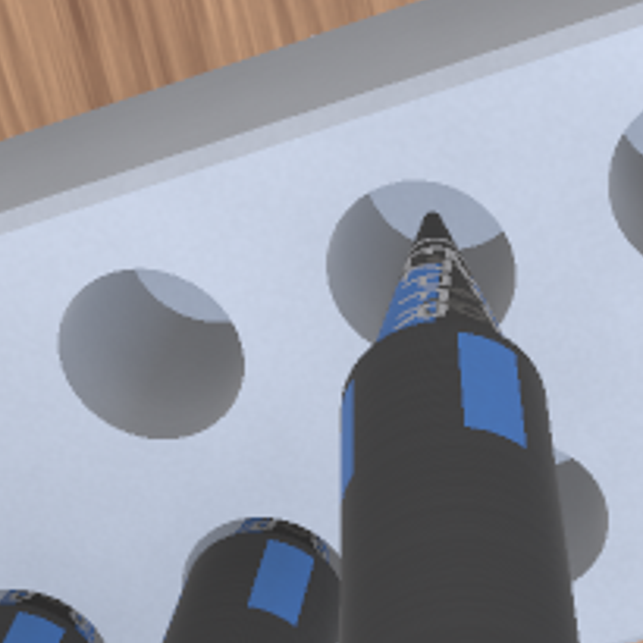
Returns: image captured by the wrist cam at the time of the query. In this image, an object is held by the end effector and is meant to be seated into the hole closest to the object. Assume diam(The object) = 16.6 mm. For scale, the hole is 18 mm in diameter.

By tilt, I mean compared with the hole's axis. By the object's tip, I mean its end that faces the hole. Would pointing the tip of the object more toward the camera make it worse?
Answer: Yes
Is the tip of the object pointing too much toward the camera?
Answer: Yes
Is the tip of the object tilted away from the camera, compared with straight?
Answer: No
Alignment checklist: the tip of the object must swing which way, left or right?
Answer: right
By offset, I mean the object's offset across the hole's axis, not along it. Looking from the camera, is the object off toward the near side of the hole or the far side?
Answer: Near side
